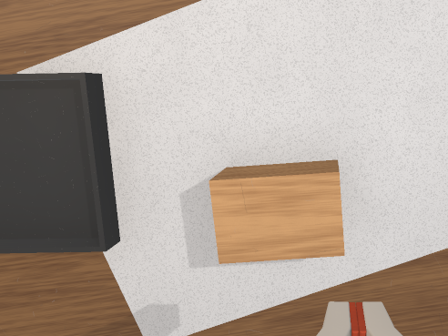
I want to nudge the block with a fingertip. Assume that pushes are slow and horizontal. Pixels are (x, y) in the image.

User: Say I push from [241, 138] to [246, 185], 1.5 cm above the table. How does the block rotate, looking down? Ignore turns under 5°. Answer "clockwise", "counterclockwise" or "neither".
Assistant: counterclockwise
